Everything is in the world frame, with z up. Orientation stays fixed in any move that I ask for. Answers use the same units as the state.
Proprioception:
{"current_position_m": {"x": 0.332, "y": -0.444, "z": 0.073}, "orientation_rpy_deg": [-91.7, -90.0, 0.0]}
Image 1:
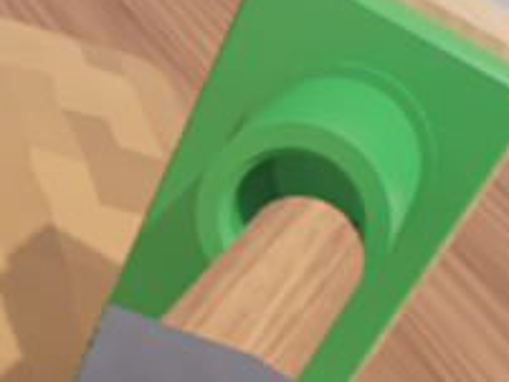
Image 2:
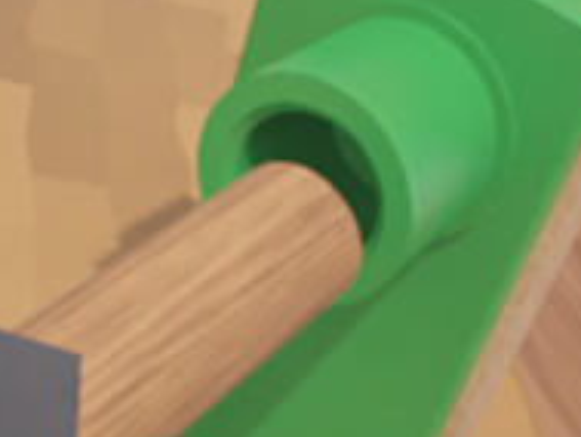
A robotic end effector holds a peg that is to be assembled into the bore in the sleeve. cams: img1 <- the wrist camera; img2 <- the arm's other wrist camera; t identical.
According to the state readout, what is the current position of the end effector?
{"x": 0.332, "y": -0.444, "z": 0.073}
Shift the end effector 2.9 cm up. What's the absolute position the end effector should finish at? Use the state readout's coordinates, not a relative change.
{"x": 0.332, "y": -0.444, "z": 0.102}
